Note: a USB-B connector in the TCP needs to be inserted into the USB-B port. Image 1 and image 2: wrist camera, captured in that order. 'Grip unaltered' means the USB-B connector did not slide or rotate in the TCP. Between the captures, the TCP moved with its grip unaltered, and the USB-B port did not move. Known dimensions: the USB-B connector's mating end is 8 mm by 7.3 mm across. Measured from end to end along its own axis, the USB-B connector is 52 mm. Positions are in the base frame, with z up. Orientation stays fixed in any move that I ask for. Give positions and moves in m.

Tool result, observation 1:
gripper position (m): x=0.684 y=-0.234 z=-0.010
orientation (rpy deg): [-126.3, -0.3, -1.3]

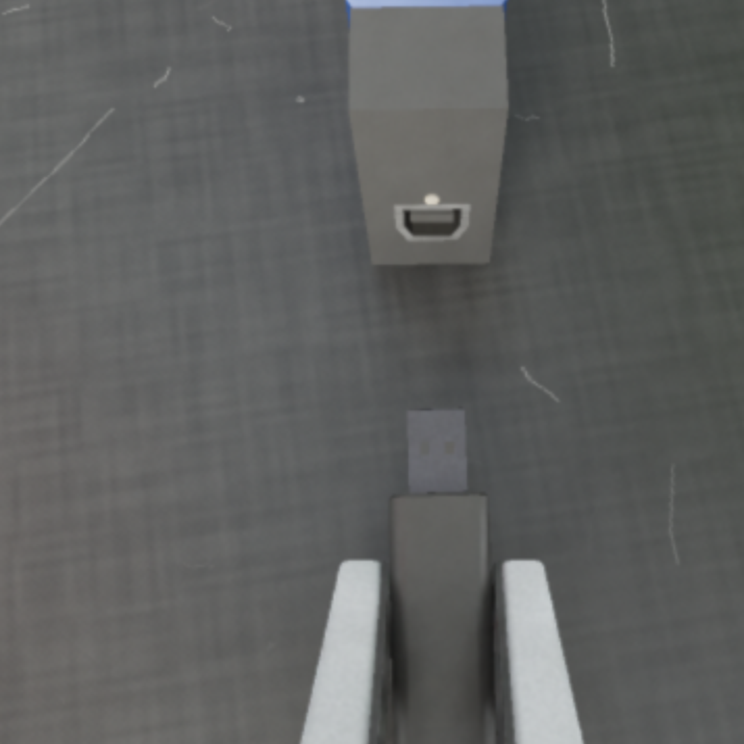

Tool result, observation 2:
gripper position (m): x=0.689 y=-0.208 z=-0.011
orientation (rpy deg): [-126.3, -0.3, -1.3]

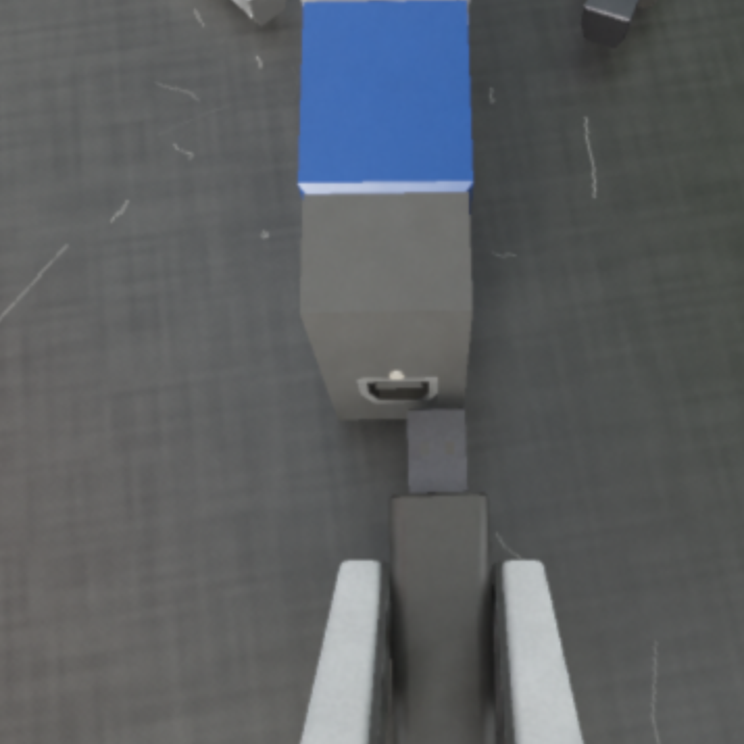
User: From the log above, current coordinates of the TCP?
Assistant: x=0.689 y=-0.208 z=-0.011
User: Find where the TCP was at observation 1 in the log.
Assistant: x=0.684 y=-0.234 z=-0.010
